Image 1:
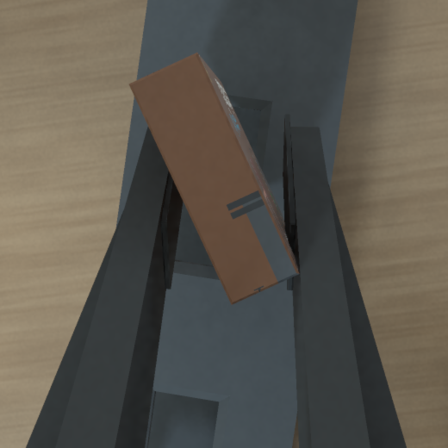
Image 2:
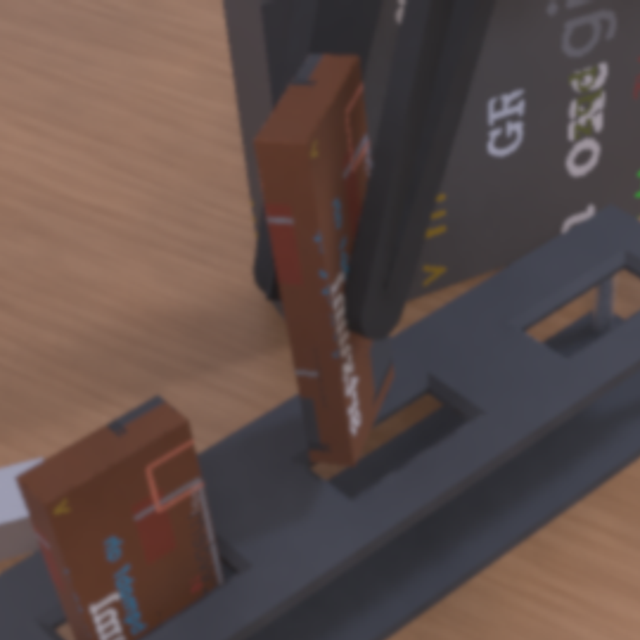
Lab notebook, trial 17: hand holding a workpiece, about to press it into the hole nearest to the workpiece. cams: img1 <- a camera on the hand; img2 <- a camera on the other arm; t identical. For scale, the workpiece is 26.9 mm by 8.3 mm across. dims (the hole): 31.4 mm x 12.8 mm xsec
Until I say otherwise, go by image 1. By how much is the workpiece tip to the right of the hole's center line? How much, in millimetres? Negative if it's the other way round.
3.7

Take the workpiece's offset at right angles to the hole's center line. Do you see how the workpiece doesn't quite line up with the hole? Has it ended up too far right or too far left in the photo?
It's ended up too far right.

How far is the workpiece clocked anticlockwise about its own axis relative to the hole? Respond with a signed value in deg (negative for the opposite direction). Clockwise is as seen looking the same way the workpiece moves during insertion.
33

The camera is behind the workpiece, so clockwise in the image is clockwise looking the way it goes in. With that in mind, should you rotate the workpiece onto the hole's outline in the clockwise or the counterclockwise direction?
Rotate it in the clockwise direction.

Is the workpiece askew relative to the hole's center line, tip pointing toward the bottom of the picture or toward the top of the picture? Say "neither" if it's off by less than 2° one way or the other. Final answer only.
neither

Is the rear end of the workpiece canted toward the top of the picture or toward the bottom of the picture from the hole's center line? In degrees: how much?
down, 1°

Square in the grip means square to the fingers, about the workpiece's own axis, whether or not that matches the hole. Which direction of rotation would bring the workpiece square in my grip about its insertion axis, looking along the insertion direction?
Clockwise

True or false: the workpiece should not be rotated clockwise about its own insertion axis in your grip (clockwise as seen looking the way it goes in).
False

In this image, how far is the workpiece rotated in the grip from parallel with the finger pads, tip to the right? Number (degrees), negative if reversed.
0

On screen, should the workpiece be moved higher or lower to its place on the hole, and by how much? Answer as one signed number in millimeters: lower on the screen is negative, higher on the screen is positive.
-5.7 mm

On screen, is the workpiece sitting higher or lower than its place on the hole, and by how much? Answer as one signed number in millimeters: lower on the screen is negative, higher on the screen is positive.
+5.7 mm
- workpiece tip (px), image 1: (231, 158)
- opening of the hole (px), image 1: (215, 186)
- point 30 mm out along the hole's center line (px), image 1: (191, 198)
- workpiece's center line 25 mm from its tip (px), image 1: (226, 164)
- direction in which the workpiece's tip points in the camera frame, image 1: [-0.01, -0.04, 1.00]
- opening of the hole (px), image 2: (389, 435)
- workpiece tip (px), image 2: (353, 418)
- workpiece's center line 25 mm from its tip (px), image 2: (337, 301)
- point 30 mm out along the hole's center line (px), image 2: (382, 304)
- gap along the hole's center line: 6.2 mm
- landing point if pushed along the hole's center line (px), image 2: (355, 443)
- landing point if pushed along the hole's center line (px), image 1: (234, 157)

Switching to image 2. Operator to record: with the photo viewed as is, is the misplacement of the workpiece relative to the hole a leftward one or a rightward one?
Leftward

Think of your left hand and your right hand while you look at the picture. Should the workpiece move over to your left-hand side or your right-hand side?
It should move over to the right-hand side.
